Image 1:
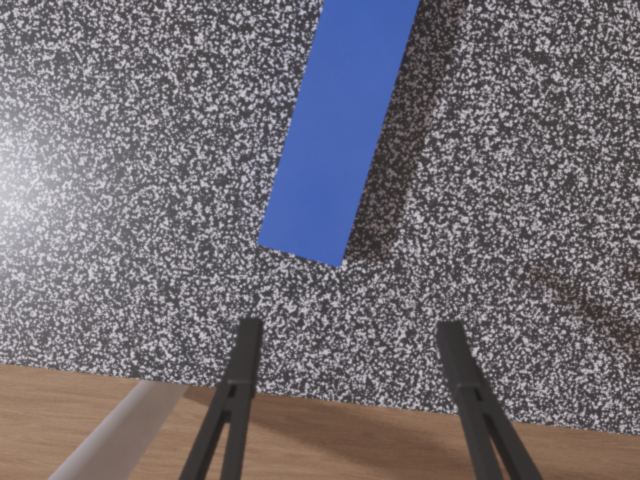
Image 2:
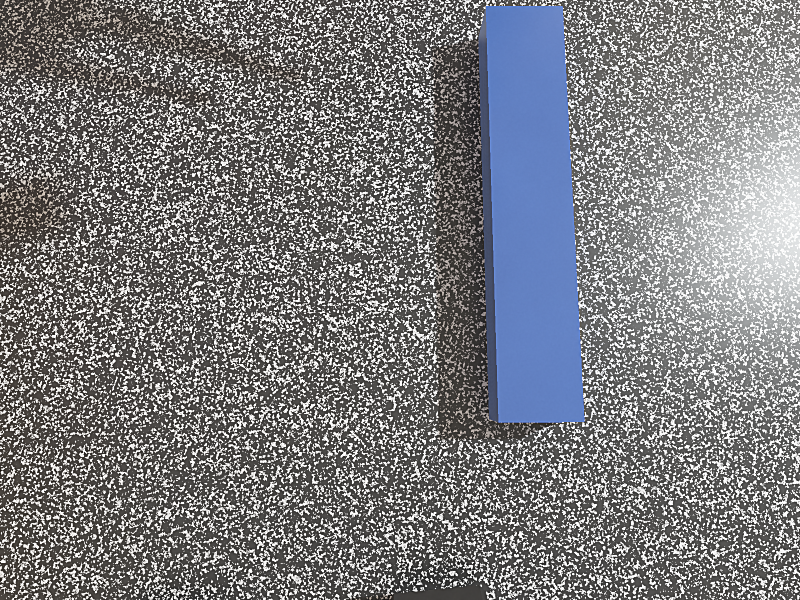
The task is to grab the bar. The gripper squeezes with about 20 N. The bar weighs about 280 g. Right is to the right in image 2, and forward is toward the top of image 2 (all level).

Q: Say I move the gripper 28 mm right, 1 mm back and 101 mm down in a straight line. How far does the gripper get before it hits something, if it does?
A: All the way
